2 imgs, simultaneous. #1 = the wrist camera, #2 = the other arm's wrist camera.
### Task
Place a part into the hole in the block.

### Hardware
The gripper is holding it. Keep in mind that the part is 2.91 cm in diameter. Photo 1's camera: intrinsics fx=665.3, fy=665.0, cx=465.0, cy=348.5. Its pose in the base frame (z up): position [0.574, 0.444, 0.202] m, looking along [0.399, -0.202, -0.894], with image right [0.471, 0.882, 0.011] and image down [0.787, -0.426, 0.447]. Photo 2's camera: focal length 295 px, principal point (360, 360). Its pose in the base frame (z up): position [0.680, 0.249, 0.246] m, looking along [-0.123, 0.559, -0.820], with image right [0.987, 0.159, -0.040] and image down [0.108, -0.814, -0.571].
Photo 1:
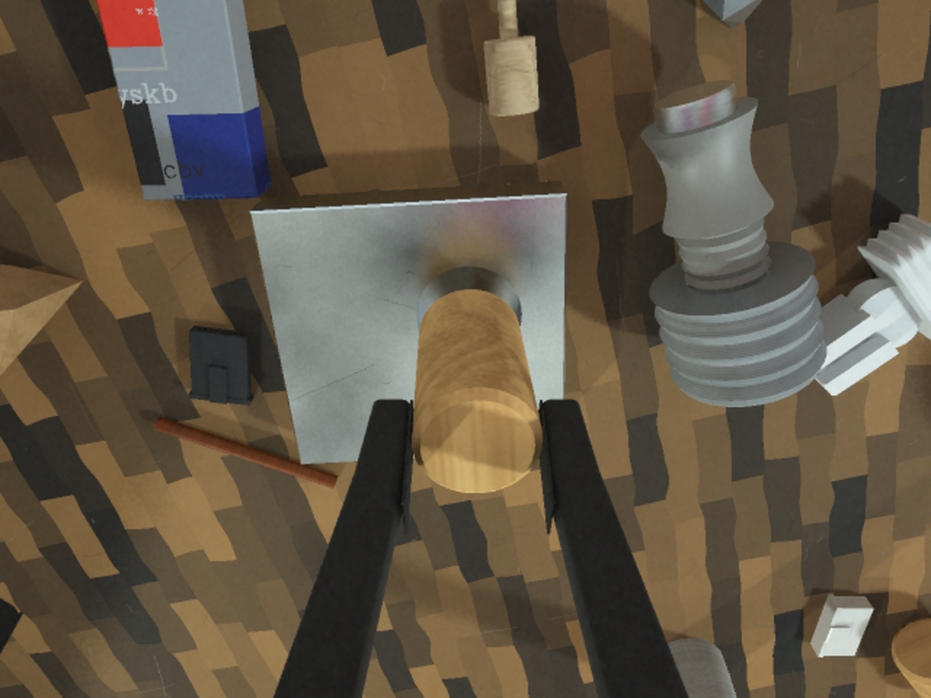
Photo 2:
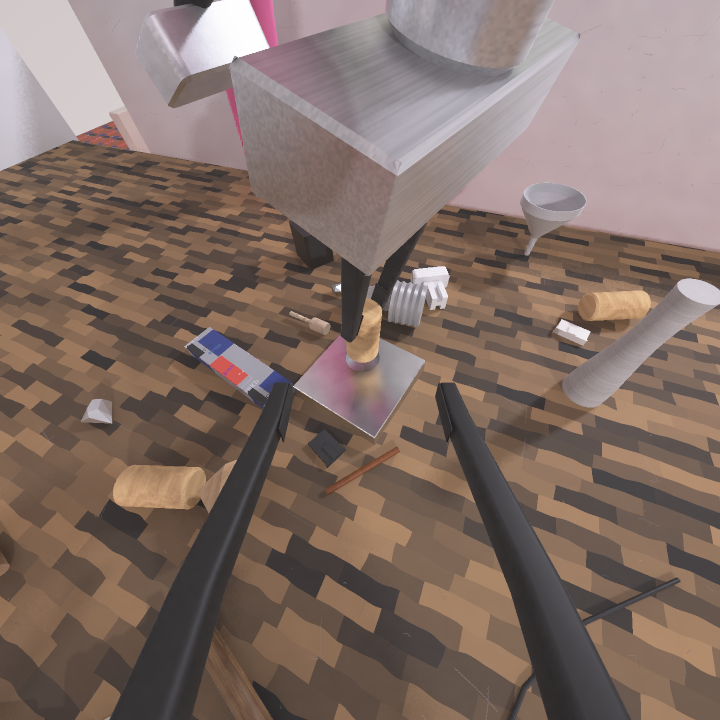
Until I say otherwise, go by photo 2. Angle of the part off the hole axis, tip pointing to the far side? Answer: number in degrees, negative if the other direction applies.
1
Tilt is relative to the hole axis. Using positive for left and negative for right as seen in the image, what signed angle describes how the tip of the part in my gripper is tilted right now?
3°
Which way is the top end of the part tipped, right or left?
It's tipped right.
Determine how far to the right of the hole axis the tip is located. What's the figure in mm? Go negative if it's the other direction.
0.1
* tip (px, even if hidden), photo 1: (469, 332)
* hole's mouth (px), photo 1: (469, 316)
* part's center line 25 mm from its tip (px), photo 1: (472, 377)
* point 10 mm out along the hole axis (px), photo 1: (469, 330)
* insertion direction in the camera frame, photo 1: [-0.01, -0.45, 0.89]
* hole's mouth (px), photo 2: (362, 357)
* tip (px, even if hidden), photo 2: (362, 350)
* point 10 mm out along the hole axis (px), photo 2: (362, 351)
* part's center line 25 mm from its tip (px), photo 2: (362, 333)
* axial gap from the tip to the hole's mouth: 11.1 mm
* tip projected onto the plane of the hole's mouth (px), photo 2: (362, 357)
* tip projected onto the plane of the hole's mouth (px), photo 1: (468, 317)
